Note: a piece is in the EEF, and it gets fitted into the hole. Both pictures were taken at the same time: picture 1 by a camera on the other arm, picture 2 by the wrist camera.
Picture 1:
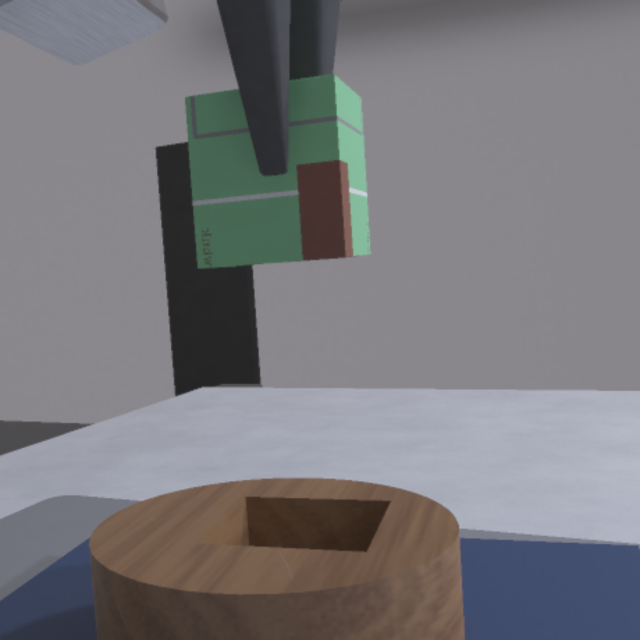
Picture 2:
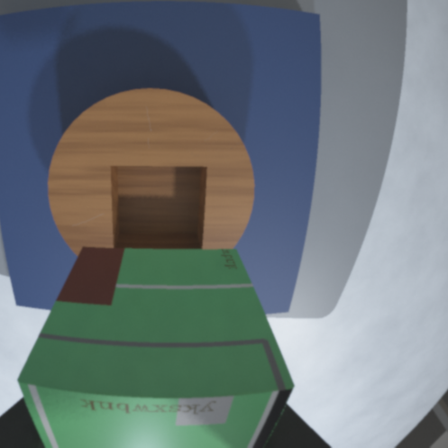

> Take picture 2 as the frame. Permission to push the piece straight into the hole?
Yes. It's lined up and straight, so guide it straight in.
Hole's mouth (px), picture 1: [298, 521]
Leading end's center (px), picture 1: [288, 261]
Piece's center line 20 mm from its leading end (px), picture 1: [283, 191]
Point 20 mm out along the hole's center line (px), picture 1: [294, 454]
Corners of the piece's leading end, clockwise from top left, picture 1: [197, 268], [241, 264], [370, 254], [345, 257]
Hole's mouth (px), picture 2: [158, 211]
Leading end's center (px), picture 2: [158, 309]
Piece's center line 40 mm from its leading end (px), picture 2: [154, 427]
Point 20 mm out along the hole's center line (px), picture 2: [157, 227]
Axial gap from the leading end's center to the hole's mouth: 77 mm
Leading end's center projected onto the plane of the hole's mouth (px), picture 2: [160, 215]
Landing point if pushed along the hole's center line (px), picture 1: [305, 520]
